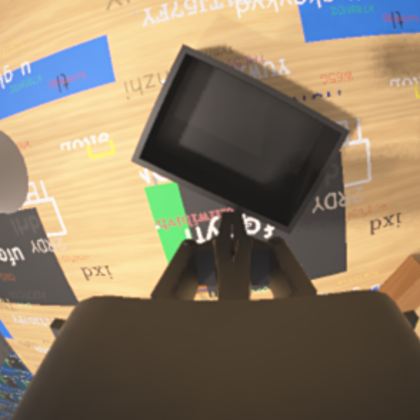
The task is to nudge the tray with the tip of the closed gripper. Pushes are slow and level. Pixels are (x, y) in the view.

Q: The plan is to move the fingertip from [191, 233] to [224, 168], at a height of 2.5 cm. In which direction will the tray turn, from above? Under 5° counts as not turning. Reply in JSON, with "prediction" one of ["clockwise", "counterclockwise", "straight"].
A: {"prediction": "straight"}

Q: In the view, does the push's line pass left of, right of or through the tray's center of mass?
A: Through it

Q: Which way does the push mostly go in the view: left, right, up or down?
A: up
